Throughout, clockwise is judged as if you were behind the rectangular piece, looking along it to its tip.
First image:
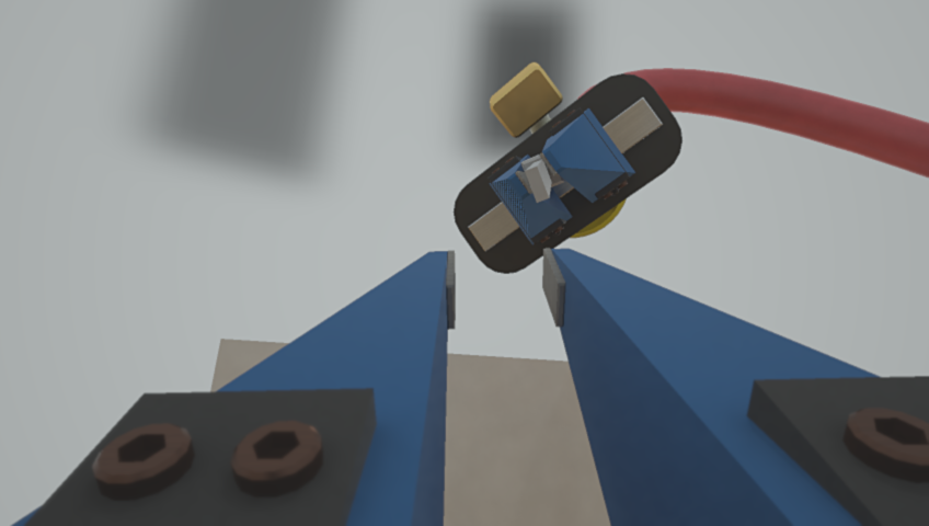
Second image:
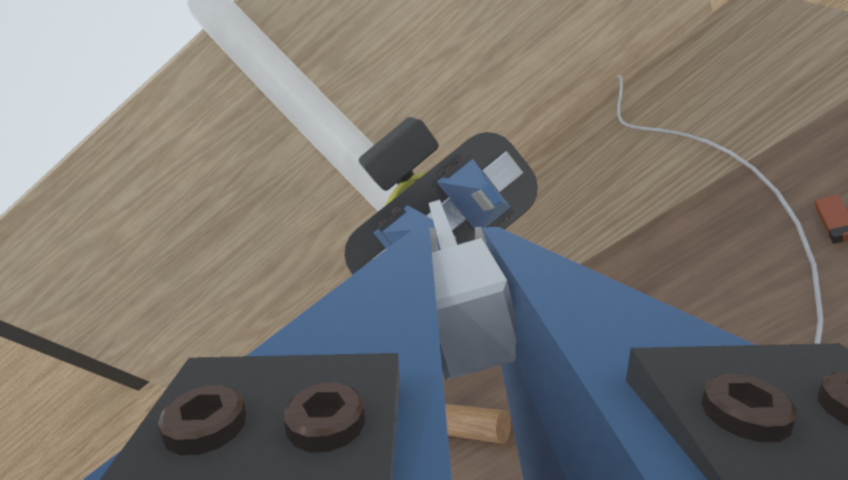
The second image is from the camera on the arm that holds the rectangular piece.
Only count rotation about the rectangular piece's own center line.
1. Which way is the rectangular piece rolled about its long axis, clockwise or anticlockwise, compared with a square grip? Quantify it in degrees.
15° anticlockwise

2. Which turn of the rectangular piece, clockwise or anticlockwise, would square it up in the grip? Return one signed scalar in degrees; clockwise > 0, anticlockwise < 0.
15

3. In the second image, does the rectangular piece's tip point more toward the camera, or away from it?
Away
